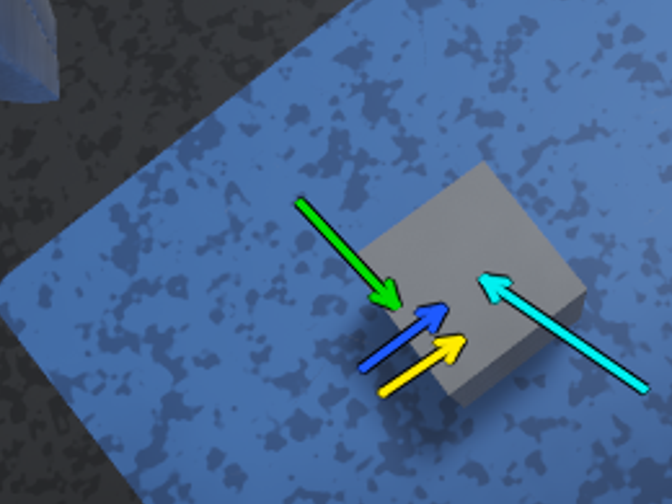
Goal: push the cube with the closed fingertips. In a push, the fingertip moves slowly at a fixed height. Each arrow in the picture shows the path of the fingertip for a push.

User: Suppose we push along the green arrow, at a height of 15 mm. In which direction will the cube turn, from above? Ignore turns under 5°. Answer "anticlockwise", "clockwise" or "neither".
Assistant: anticlockwise
